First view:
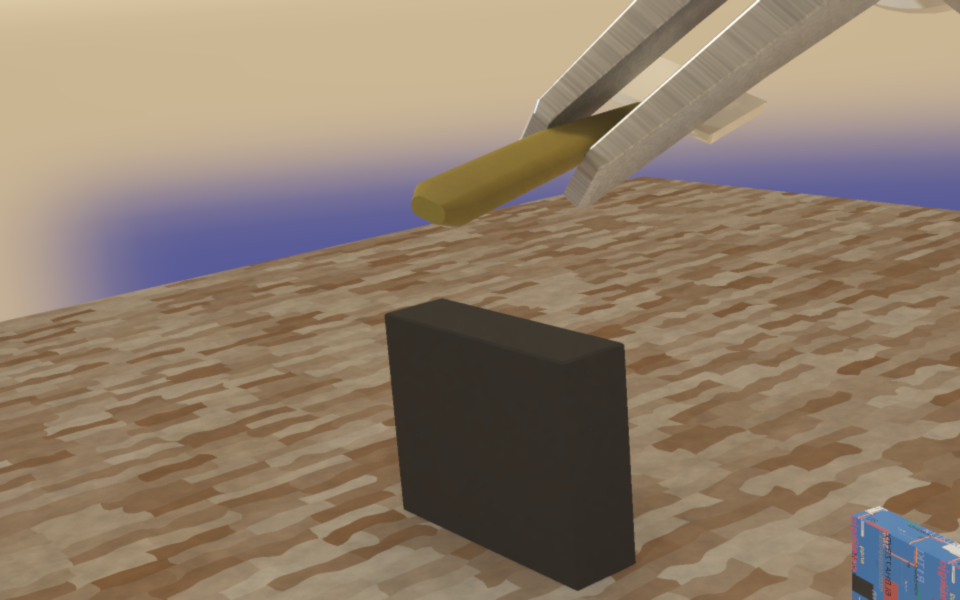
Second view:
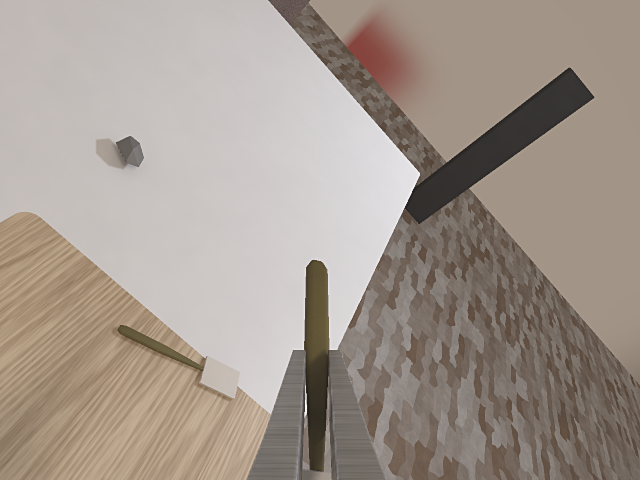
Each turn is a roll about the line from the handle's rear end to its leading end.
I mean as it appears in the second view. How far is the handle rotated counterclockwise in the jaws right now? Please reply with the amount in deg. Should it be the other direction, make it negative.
-18
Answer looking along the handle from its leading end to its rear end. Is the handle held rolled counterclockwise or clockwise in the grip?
Counterclockwise
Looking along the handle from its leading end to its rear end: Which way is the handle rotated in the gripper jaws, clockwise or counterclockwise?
Counterclockwise
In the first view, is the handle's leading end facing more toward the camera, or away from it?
Toward
